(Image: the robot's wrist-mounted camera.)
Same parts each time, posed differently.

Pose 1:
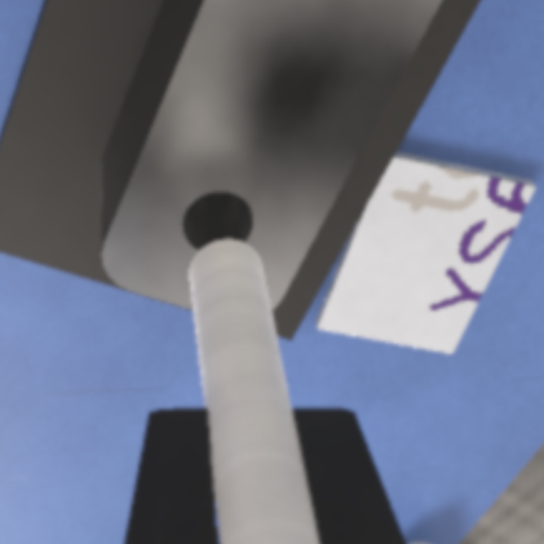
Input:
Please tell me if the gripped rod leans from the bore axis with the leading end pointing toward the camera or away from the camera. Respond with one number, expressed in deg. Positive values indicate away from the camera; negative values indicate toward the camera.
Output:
0
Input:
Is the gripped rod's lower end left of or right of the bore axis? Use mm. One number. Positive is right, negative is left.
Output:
0
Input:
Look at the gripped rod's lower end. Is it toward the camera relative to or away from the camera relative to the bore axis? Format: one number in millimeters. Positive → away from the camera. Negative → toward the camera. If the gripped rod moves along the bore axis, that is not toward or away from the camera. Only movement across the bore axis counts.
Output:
0
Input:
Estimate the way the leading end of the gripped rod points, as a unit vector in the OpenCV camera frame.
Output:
[-0.01, -0.66, 0.75]

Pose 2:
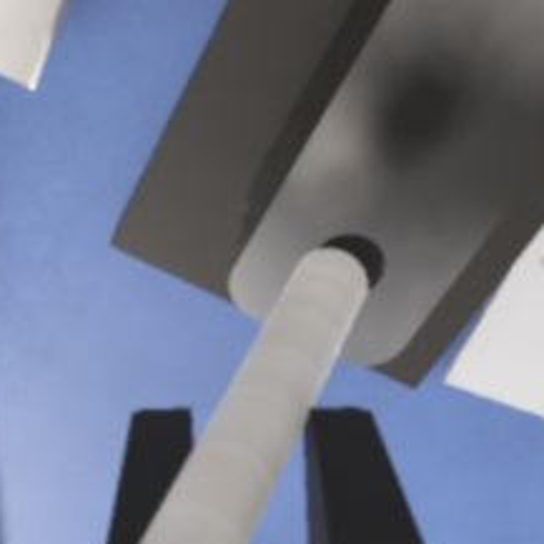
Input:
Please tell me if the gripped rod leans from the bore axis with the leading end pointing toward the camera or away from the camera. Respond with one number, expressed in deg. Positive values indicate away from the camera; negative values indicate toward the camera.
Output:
1
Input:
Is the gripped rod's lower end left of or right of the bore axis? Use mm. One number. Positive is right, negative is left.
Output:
-2
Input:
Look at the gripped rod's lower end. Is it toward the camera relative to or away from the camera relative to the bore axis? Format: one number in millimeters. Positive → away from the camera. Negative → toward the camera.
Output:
-4
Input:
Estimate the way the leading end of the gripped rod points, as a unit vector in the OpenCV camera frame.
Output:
[0.38, -0.61, 0.70]

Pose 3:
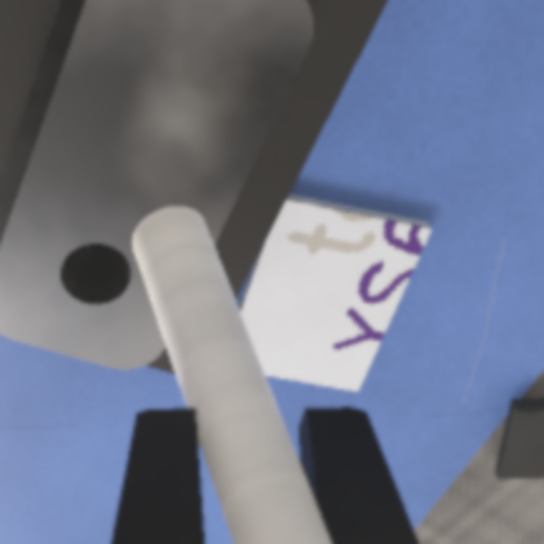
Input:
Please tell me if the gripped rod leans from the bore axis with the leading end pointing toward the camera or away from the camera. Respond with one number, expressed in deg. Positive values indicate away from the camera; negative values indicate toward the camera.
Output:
-13
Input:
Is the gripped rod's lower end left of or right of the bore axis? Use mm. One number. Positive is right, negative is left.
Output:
9
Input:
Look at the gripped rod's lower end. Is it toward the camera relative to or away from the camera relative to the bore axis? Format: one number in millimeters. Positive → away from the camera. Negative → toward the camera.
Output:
-10
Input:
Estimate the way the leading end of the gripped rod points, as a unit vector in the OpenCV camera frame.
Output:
[-0.22, -0.79, 0.58]

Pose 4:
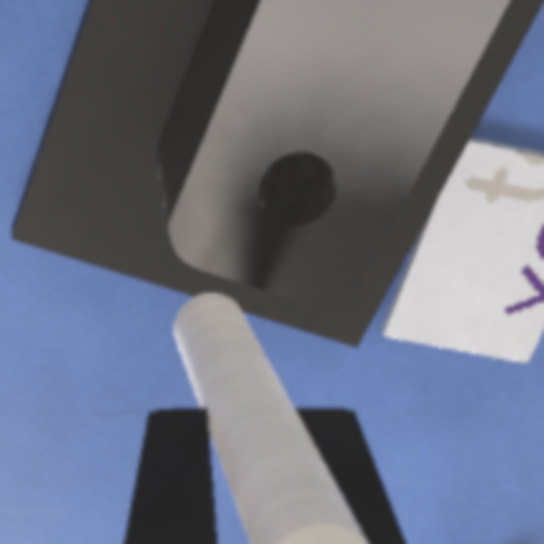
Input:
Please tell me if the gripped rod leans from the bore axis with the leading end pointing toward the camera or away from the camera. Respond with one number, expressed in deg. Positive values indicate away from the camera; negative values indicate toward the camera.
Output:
9
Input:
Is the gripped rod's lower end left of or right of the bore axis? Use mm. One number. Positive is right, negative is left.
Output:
-15
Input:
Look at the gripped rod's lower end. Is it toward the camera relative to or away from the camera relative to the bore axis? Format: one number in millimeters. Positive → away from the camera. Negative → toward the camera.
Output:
14
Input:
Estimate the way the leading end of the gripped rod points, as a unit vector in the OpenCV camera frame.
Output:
[-0.07, -0.43, 0.90]
